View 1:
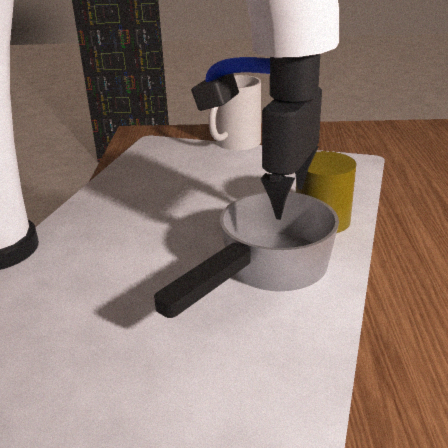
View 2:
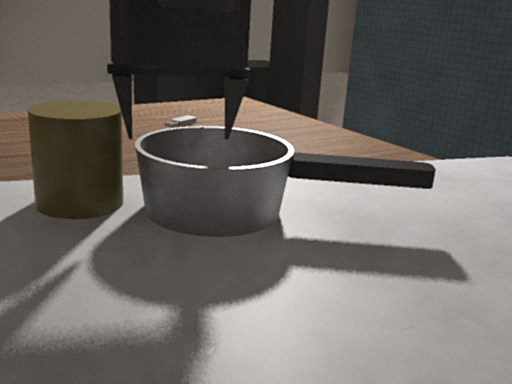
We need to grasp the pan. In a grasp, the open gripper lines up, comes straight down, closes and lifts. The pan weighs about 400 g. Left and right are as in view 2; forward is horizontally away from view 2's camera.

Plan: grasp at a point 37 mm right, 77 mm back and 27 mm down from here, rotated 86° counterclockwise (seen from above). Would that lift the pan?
Yes

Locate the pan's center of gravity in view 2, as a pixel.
[224, 185]
